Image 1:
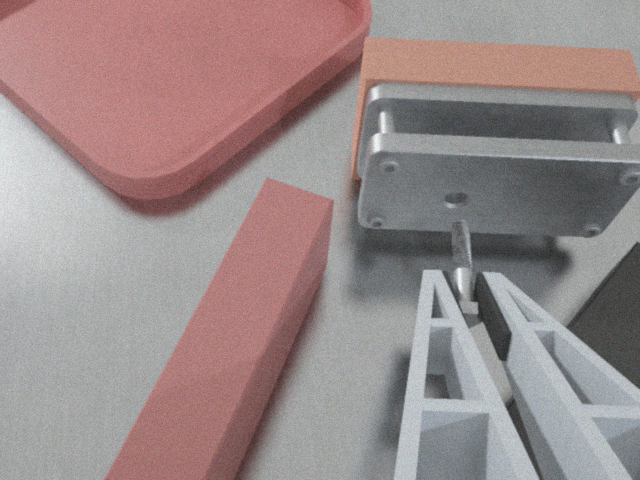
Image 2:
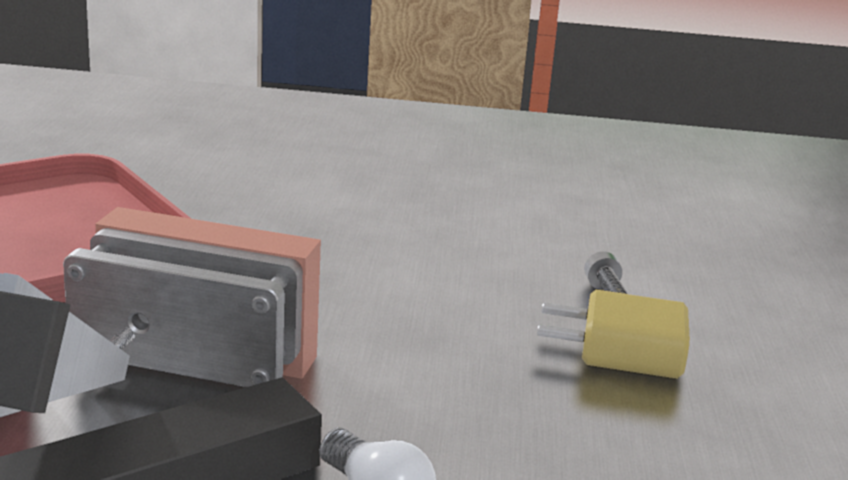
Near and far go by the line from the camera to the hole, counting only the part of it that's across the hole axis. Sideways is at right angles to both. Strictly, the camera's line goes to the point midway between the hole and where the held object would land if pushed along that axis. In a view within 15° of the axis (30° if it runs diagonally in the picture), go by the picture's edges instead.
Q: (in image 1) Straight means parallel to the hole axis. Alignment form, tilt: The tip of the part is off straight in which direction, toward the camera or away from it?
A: The tip is off straight by 3° away from the camera.

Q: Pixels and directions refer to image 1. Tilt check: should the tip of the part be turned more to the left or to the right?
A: left

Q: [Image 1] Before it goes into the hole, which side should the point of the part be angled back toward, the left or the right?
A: It should be angled back toward the left.

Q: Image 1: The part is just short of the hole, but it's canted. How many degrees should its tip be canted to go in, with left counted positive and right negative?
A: +2°
